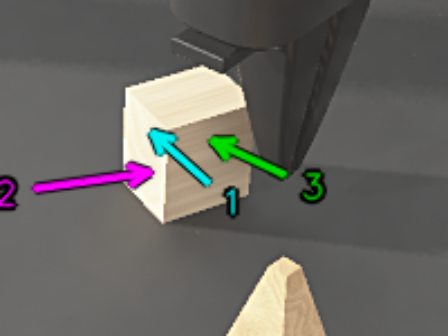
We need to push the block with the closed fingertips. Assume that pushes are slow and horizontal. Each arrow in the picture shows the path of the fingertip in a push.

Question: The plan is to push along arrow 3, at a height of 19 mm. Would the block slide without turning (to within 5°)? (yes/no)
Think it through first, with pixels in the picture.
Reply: The push goes from (283, 174) to (213, 141).
In the picture, it goes mostly left.
The center of mass is at (187, 142). Projected to the push's height, it's at (187, 149).
The push's line passes above the center of mass.
Pushing left, above the center of mass, turns it counterclockwise.
Answer: no
